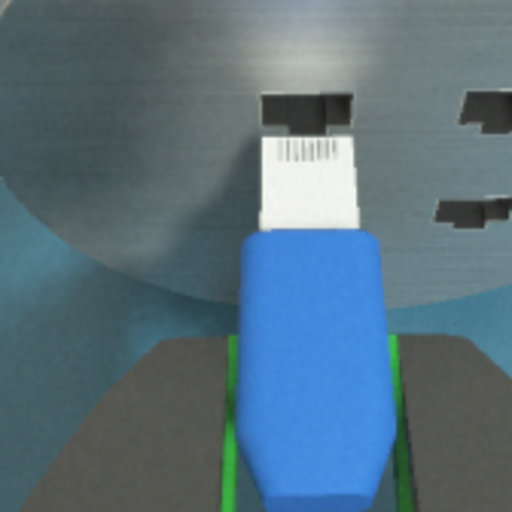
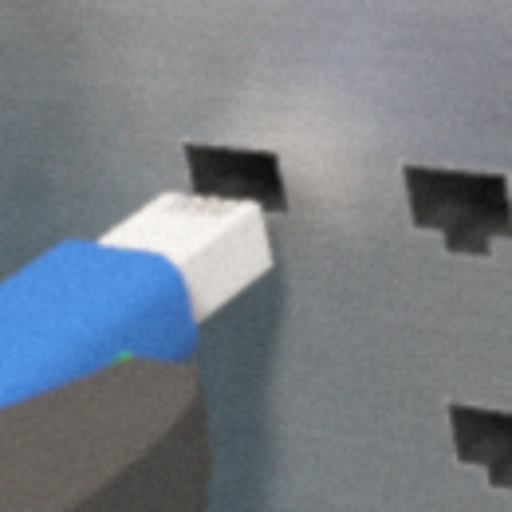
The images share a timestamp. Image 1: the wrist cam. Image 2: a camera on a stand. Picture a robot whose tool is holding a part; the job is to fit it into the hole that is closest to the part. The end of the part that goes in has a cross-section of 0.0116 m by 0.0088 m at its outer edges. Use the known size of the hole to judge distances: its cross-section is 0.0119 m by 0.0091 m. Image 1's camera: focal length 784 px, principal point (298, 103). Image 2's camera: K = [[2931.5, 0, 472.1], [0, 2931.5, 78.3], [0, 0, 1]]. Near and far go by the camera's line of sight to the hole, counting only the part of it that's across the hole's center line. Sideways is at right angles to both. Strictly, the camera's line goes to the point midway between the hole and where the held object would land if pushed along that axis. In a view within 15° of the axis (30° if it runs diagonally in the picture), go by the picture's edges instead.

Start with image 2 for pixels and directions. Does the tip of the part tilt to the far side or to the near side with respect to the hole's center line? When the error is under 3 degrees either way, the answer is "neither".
neither

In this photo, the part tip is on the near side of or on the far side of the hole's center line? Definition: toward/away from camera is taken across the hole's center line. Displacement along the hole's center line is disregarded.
Far side
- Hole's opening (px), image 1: (306, 110)
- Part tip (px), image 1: (306, 150)
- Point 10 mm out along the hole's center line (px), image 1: (308, 173)
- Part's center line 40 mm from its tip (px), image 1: (316, 472)
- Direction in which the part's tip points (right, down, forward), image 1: [-0.02, -0.77, 0.64]
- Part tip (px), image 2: (219, 228)
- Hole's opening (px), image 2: (236, 178)
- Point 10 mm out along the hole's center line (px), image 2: (176, 221)
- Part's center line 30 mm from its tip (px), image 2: (29, 369)
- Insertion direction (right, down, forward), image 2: [0.52, -0.40, 0.76]
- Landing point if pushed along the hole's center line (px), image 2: (242, 211)
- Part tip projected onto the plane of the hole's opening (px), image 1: (306, 127)

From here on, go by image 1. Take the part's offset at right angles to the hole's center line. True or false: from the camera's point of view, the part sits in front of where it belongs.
False
